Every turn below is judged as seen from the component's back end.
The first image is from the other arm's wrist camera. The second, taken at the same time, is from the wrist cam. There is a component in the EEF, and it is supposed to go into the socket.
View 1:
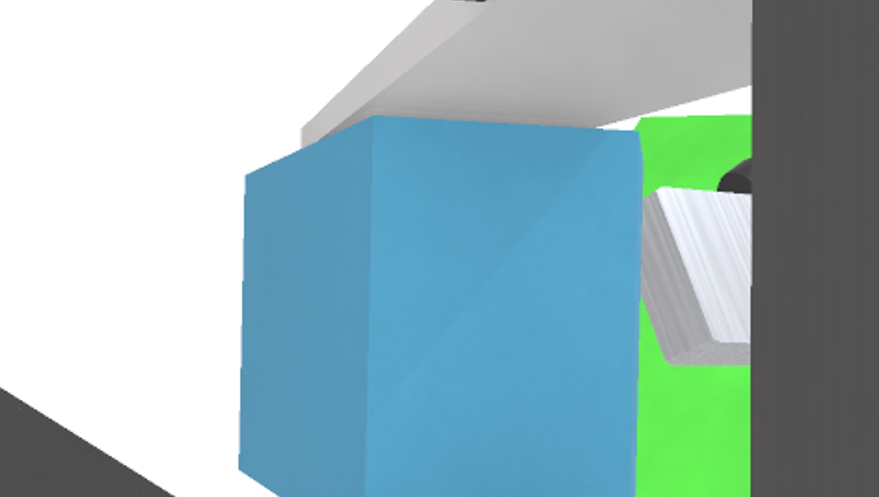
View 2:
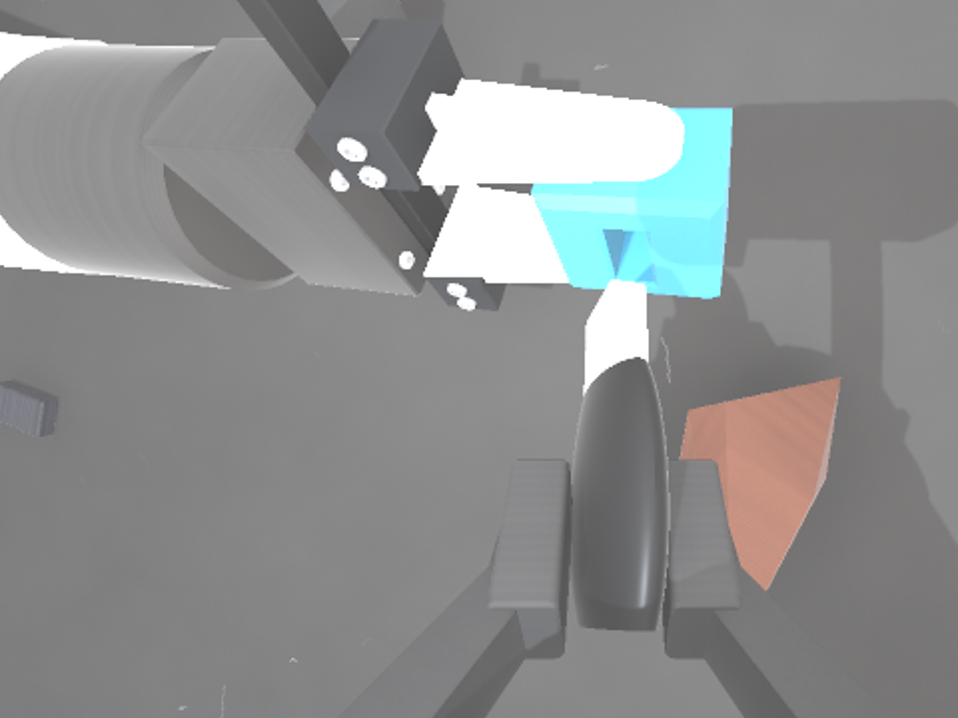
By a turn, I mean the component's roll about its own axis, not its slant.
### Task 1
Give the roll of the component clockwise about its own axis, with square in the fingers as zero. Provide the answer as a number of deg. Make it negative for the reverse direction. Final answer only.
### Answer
16.6

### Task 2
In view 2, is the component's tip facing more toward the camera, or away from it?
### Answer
Away

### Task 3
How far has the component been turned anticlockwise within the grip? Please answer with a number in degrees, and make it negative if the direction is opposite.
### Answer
-16.6
